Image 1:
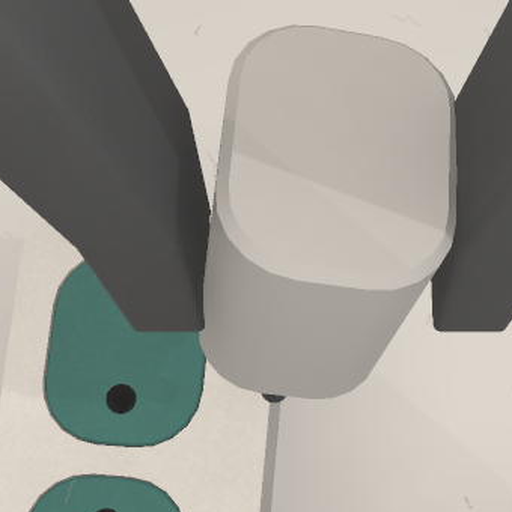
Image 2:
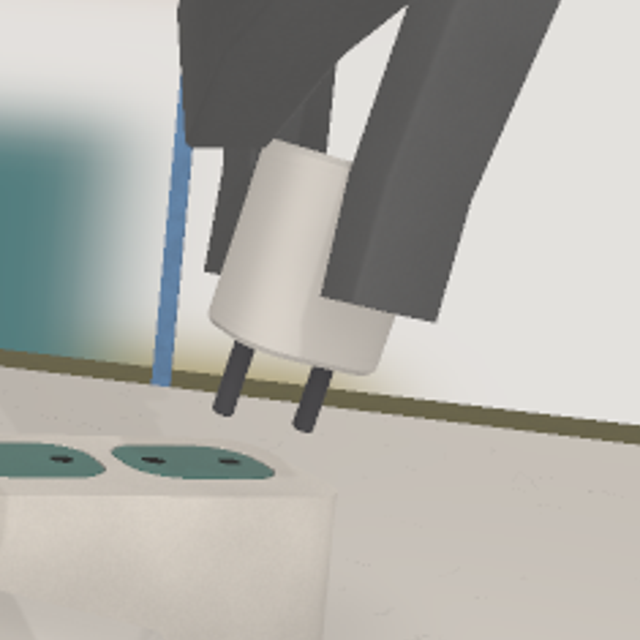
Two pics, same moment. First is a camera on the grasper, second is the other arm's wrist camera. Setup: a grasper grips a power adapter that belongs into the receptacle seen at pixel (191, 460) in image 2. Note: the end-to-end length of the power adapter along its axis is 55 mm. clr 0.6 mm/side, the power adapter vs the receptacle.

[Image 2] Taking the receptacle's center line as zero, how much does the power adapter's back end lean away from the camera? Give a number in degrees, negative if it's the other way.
-3.7

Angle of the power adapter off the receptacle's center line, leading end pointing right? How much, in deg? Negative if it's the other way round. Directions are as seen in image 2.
-12.5

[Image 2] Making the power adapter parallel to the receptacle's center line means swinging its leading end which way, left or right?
Right

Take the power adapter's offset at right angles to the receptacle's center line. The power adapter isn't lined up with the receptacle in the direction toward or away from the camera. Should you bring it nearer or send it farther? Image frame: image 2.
Farther
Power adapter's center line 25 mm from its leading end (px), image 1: (301, 269)
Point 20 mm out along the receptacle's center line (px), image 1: (101, 318)
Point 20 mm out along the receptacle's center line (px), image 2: (200, 374)

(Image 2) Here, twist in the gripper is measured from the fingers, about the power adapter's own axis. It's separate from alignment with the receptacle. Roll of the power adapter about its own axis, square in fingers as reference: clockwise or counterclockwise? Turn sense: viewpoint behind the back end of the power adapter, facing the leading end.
Clockwise
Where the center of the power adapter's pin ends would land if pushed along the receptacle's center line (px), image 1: (282, 357)
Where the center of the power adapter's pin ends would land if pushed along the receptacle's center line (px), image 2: (254, 499)
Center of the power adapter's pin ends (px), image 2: (262, 421)
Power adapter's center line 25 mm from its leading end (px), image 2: (301, 306)
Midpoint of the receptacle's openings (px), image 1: (127, 347)
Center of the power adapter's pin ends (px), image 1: (278, 336)

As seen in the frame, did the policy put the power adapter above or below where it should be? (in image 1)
Below

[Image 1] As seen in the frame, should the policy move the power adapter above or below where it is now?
Above
